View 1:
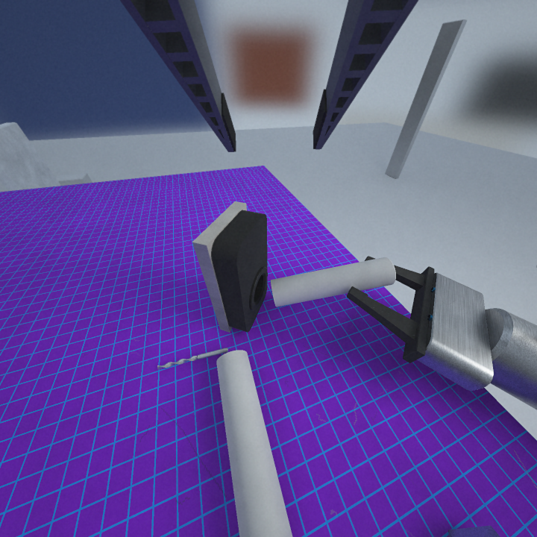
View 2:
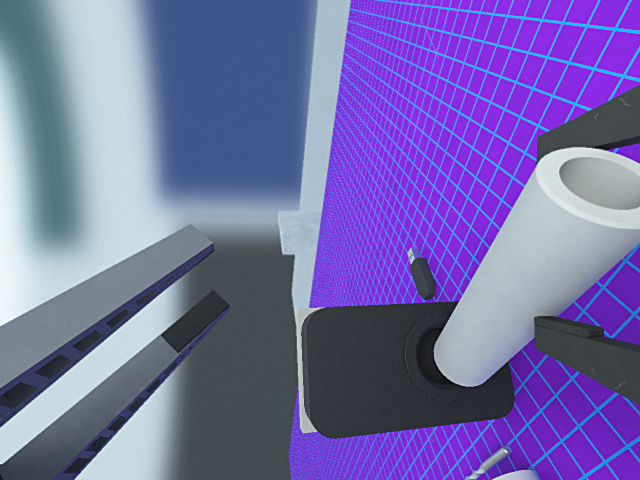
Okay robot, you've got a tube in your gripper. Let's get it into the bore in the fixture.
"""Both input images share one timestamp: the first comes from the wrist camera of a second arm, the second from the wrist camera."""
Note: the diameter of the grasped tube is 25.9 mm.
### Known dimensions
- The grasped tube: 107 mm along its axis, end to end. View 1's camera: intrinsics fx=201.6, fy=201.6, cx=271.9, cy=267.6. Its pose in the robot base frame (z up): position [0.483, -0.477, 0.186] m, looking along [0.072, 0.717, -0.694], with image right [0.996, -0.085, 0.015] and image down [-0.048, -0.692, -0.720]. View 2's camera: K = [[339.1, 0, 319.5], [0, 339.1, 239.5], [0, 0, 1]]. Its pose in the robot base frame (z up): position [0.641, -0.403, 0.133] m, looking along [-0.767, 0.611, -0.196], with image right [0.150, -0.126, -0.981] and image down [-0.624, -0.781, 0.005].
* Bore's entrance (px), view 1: (260,289)
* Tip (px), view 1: (273,293)
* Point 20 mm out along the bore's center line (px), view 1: (280,294)
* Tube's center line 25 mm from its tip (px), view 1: (299,288)
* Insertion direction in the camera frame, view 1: [-0.95, -0.23, 0.22]
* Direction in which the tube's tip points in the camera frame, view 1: [-0.98, 0.20, 0.05]
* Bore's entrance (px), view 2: (445,355)
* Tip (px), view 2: (462,357)
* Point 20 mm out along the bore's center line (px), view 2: (469,358)
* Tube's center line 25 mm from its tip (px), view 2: (480,335)
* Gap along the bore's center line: 13 mm
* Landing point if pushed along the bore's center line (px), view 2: (447,355)
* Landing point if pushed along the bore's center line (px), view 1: (260,289)

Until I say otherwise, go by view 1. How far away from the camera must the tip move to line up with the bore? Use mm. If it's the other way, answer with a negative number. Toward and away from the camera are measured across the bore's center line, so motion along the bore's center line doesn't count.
-1

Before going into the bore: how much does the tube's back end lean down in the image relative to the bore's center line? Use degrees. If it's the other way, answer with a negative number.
-26

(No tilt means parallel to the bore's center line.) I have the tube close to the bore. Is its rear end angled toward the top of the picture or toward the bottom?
Top

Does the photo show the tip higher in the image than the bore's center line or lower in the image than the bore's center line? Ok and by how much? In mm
Lower, 1 mm

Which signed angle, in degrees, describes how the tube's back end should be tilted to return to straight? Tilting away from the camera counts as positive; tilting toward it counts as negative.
-6°

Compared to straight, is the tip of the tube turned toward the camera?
Yes
